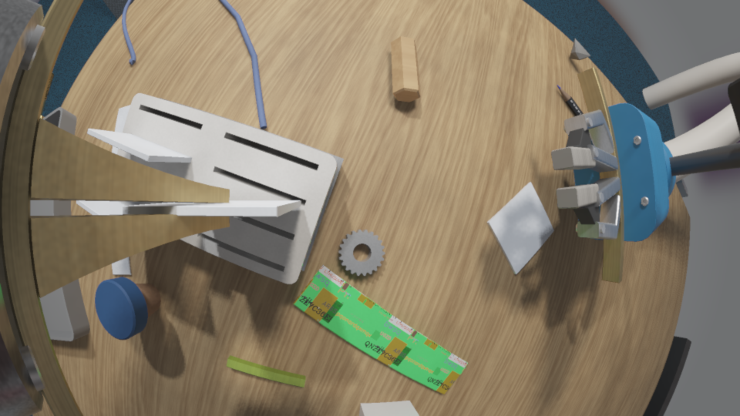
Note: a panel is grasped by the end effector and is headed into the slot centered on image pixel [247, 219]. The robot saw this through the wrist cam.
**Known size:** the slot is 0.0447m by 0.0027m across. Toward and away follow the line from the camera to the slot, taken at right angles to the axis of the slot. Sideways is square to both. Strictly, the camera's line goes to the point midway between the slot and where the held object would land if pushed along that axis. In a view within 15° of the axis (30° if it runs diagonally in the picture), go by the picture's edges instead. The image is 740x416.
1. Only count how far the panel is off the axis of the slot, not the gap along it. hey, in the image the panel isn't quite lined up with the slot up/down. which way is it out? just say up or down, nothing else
up
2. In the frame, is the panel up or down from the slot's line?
It's up from the line in the frame.
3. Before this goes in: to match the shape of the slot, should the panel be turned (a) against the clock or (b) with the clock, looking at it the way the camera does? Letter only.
b
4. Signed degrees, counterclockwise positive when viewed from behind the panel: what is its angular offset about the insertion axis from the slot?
+20
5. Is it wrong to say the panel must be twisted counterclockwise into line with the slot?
Yes
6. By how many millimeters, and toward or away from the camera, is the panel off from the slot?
5.4 mm toward the camera.
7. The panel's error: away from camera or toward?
Toward the camera.
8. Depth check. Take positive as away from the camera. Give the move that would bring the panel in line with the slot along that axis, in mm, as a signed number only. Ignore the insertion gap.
+5.4
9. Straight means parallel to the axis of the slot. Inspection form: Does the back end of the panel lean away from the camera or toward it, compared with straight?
The back end leans 5° toward the camera.
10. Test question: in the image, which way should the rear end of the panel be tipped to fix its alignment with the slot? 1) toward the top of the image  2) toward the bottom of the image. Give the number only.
2
